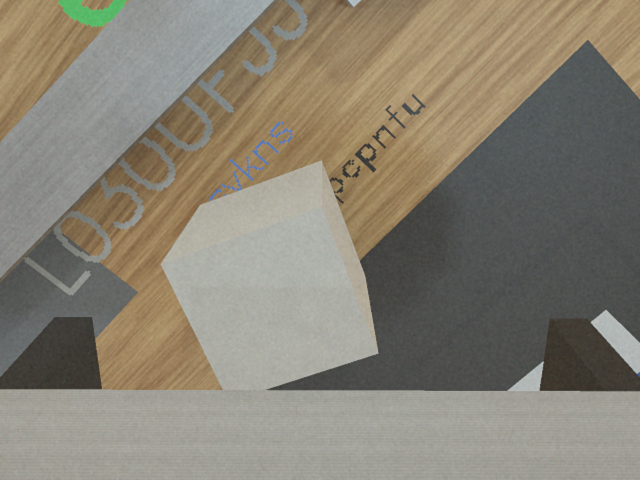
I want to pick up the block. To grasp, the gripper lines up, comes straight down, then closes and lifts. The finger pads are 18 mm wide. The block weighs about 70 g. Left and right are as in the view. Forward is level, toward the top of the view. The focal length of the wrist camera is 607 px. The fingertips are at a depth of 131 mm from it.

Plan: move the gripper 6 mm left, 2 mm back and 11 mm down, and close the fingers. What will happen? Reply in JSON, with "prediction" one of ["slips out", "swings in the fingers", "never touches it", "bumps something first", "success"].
{"prediction": "never touches it"}
